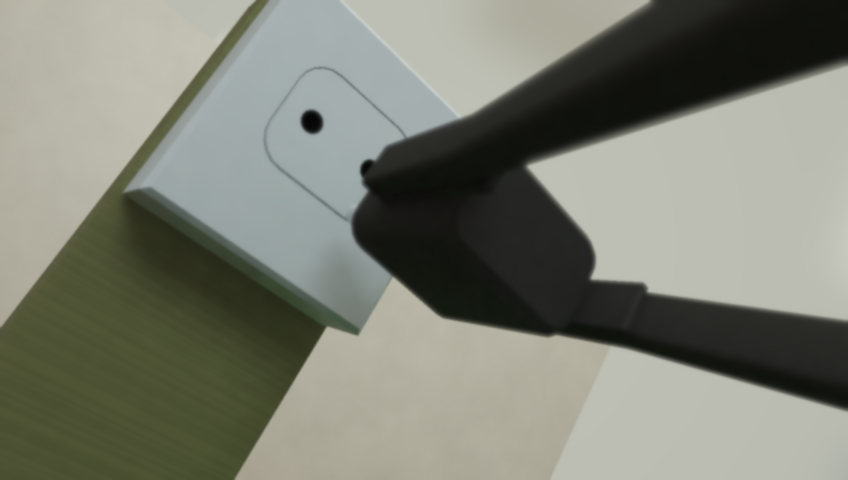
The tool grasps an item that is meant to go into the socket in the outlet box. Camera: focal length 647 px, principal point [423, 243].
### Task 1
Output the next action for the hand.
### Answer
Turn the item 3° anticlockwise, as seen from its rear end. Move the item 23.1 mm toward the top of the picture and 2.1 mm nearer to the camera. Then push it straight in.
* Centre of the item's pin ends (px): [382, 240]
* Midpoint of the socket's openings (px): [342, 147]
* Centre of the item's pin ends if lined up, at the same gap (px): [364, 141]
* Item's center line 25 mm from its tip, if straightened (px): [443, 243]
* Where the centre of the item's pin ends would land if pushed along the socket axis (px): [358, 239]
